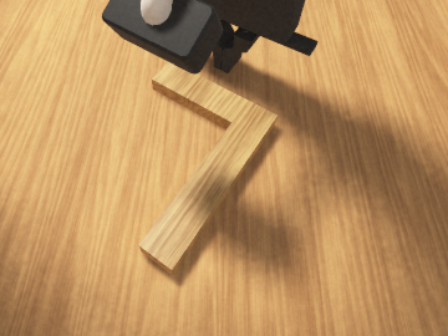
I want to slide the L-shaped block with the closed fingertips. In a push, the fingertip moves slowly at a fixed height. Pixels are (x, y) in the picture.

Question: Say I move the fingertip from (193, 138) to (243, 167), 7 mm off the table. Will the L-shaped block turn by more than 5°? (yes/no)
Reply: no
